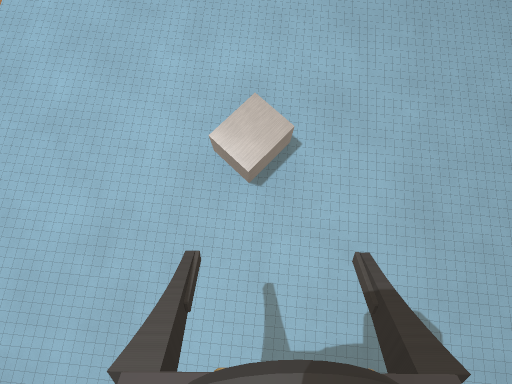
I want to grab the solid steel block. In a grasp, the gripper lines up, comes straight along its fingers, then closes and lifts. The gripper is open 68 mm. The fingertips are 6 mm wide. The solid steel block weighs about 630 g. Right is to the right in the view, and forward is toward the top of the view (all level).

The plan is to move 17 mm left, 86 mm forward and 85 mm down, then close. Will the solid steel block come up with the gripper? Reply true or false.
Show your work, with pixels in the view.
Open fingertips: (204, 148) and (288, 149)
Their height above the table: 32 mm
Way in: clear.
The fingers overlap it by 6 mm from their tips.
They meet a corner or a slope.
That's too steep for friction to hold.
Answer: false
